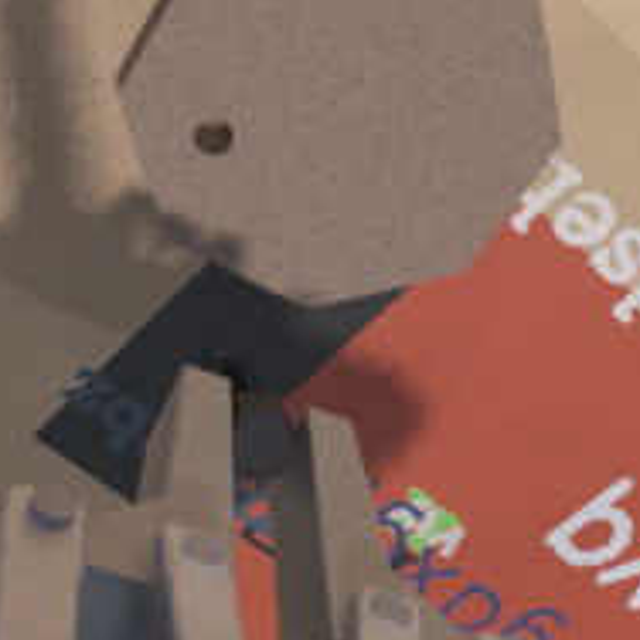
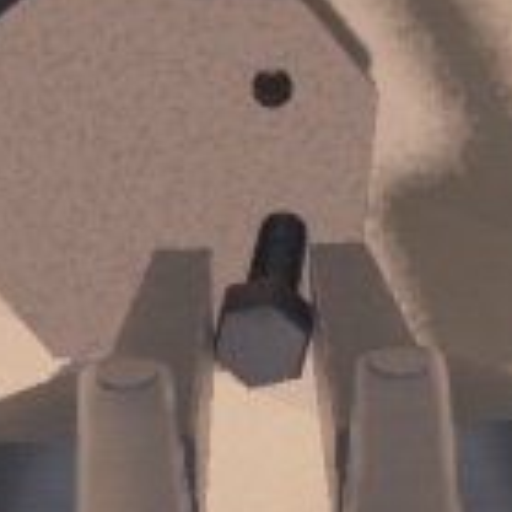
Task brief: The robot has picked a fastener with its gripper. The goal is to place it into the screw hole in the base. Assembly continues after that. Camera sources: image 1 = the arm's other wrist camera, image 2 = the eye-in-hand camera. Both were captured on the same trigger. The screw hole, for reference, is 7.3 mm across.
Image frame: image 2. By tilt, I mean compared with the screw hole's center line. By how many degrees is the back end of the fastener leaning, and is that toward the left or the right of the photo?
7°, toward the left.
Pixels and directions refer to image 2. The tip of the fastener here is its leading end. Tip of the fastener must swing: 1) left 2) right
1
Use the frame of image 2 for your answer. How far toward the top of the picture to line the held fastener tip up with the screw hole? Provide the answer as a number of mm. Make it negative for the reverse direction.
1.2
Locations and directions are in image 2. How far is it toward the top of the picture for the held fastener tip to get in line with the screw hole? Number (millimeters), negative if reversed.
1.2
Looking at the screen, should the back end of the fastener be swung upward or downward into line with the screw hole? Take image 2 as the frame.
upward
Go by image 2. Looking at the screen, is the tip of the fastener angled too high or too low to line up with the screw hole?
Too high
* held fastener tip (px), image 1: (221, 355)
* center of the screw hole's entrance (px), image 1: (213, 137)
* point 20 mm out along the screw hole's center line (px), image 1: (214, 185)
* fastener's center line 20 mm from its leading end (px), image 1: (253, 431)
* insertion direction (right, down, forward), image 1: [0.00, -0.51, 0.86]
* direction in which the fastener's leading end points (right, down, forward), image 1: [-0.17, -0.43, 0.89]
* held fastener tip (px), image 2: (283, 233)
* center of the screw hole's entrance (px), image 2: (272, 87)
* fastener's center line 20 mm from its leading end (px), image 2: (264, 325)
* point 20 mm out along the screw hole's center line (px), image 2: (274, 114)
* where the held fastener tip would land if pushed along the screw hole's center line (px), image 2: (272, 94)
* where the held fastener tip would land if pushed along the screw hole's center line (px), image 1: (216, 131)
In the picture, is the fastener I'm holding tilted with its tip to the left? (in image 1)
Yes
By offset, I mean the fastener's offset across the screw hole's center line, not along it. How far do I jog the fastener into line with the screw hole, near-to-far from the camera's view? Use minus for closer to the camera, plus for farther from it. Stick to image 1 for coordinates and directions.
+1.1 mm
